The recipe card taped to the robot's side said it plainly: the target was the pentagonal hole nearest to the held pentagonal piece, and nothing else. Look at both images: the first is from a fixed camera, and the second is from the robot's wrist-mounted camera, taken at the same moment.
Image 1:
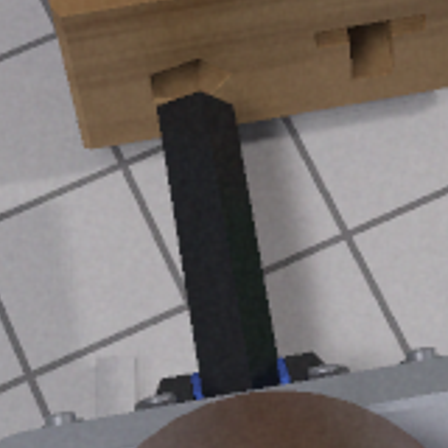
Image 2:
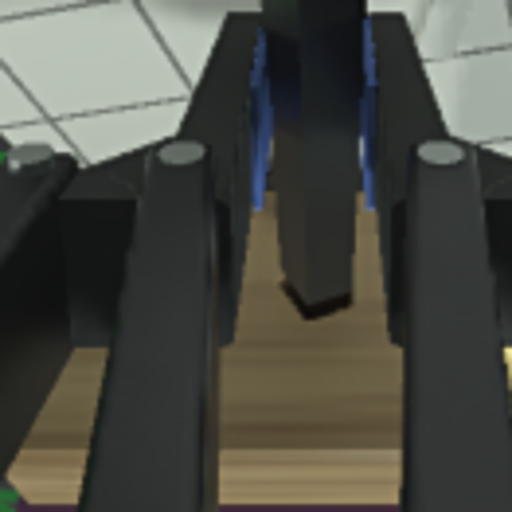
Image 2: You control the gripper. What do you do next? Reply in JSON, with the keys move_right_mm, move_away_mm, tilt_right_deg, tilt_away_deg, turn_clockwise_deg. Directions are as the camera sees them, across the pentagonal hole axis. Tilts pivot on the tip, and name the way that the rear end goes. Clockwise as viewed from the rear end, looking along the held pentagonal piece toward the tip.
{"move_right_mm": -0.1, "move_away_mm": 0.0, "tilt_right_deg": 0, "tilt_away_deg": 0, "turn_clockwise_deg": 0}
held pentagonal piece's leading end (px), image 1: (191, 110)
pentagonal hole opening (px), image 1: (187, 82)
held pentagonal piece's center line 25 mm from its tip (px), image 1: (212, 236)
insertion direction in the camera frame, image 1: [-0.16, -0.81, 0.57]
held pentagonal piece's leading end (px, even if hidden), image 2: (320, 269)
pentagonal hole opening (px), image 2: (319, 282)
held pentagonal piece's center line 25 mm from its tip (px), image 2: (319, 203)
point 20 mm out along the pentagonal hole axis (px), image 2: (319, 234)
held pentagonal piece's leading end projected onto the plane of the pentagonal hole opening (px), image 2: (320, 282)
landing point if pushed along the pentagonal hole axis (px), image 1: (187, 82)
